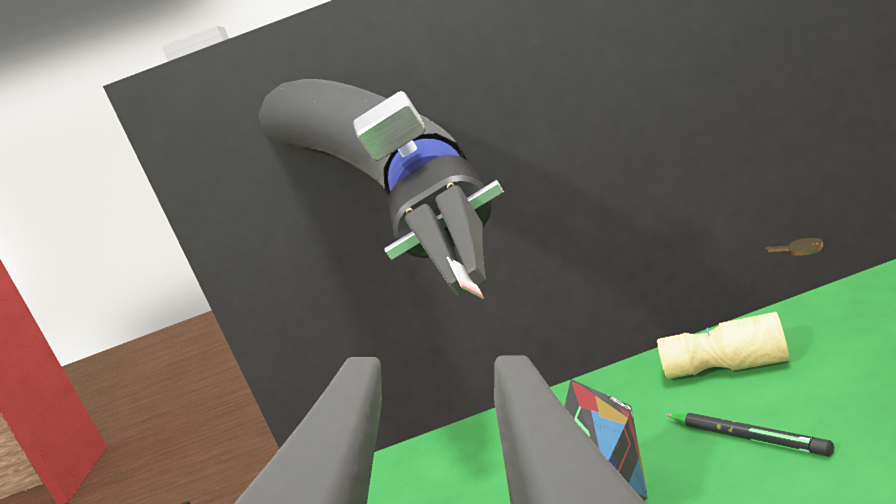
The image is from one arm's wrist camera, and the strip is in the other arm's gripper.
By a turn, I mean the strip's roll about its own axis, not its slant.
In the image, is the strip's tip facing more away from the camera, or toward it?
Toward

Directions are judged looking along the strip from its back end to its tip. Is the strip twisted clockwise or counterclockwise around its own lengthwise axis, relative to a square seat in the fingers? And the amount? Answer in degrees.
Clockwise, 26.7°

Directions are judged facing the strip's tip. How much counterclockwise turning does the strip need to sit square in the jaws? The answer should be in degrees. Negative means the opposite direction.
-26.7

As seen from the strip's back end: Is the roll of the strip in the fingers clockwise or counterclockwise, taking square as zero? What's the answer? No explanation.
Clockwise

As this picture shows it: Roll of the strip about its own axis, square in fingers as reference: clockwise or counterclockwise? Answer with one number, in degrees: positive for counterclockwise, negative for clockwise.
26.7
